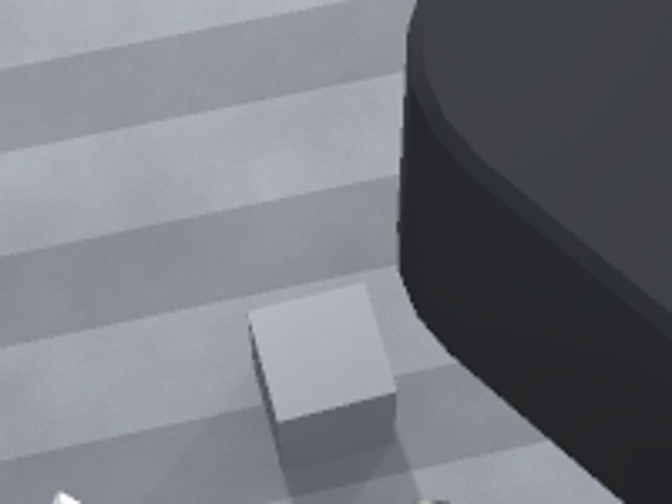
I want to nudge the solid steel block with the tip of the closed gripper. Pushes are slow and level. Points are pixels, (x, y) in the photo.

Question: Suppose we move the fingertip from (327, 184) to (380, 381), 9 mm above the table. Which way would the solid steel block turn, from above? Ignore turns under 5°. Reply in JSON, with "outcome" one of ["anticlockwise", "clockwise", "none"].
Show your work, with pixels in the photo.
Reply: In the photo, it goes mostly down.
The center of mass is at (322, 379). Projected to the push's height, it's at (322, 391).
The push's line passes right of the center of mass.
Pushing down, right of the center of mass, turns it clockwise.
Answer: {"outcome": "clockwise"}
